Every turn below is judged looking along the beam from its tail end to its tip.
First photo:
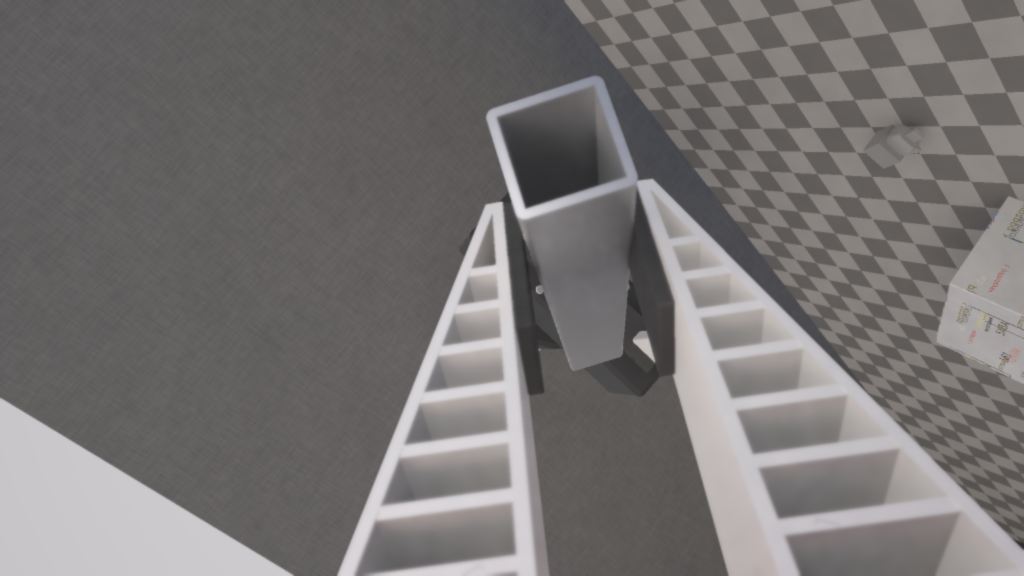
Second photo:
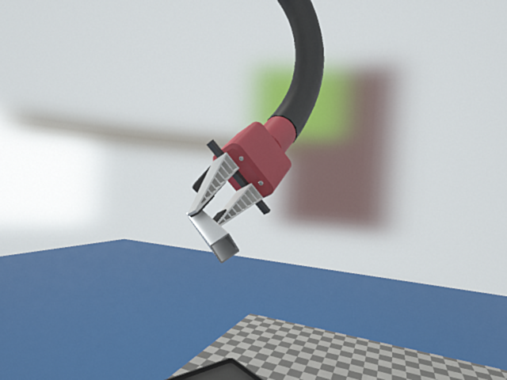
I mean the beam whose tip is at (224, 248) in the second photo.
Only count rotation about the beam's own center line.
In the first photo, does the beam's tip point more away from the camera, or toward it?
away
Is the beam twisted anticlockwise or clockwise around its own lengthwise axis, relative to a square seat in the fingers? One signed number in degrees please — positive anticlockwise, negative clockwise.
9
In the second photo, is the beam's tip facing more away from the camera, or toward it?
toward
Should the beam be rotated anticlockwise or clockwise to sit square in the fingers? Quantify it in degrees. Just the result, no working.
clockwise, 9°
